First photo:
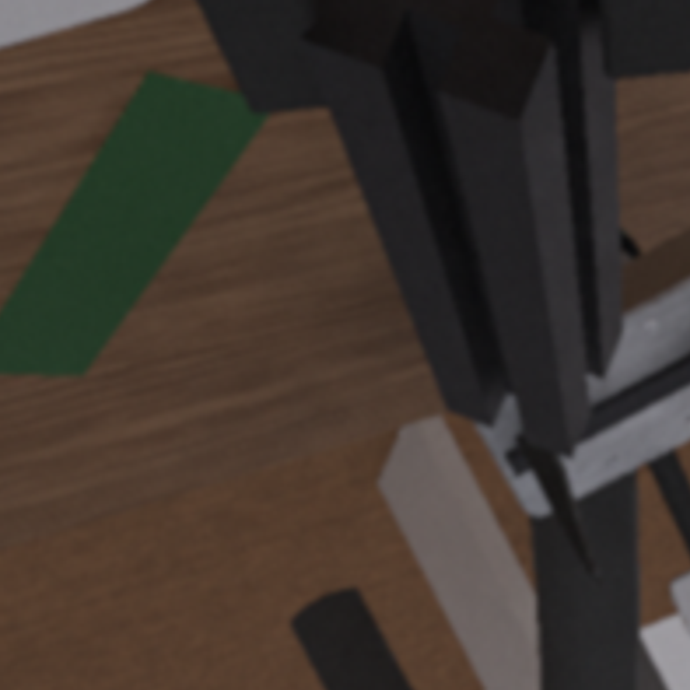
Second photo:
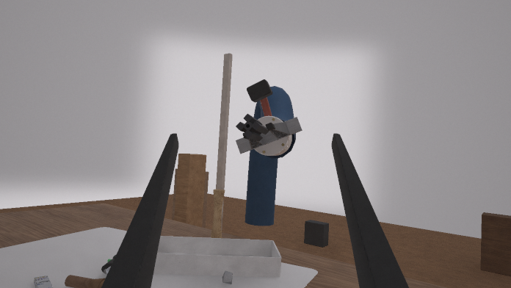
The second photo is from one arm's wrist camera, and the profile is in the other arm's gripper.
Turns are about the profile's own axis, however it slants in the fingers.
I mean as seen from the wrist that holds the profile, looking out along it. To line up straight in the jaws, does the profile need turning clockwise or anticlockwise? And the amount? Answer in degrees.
anticlockwise, 26°
